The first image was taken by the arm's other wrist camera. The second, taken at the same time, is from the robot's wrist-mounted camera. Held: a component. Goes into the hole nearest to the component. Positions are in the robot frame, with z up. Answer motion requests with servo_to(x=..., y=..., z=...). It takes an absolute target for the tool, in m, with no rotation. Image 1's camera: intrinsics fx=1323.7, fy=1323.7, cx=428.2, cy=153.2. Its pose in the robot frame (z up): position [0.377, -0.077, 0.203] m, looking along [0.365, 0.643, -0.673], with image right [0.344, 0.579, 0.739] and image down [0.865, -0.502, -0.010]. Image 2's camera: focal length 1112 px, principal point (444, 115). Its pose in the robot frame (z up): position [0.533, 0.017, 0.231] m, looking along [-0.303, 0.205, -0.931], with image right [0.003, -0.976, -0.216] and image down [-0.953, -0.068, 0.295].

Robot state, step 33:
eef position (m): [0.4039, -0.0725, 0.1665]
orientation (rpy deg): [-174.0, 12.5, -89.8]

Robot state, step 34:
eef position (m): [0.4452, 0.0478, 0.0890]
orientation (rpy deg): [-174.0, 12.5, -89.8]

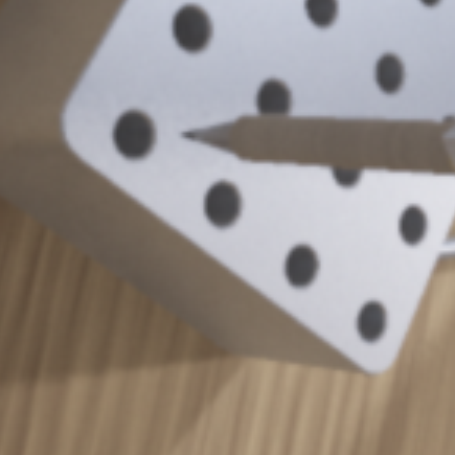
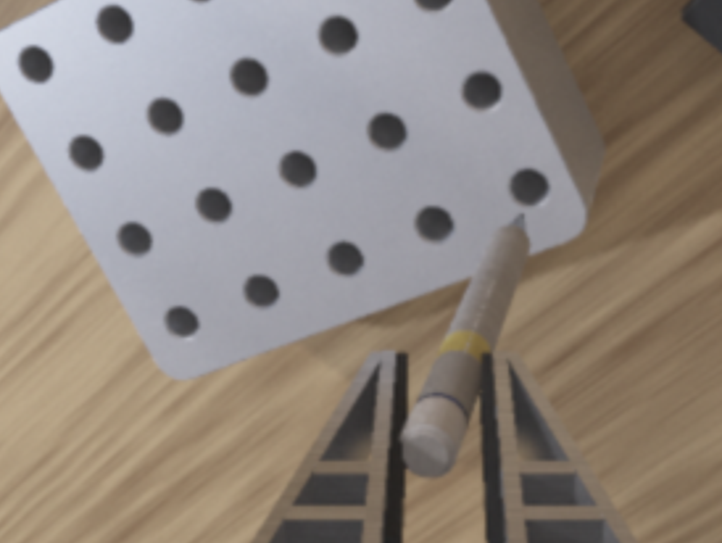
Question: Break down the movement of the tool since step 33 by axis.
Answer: [0.0413, 0.1203, -0.0775]

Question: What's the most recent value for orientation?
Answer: [-174.0, 12.5, -89.8]

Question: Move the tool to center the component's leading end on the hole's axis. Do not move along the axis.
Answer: servo_to(x=0.4453, y=0.0485, z=0.0890)

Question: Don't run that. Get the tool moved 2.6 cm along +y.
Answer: servo_to(x=0.4452, y=0.0738, z=0.0890)
